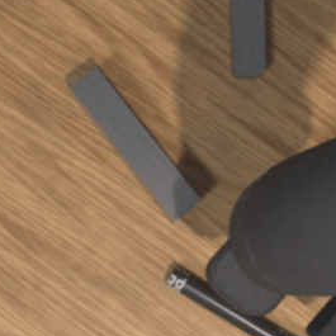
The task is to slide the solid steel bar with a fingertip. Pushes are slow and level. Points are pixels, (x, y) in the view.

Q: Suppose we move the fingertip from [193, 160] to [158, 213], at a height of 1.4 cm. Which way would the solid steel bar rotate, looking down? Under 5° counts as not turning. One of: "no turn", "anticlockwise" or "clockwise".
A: clockwise
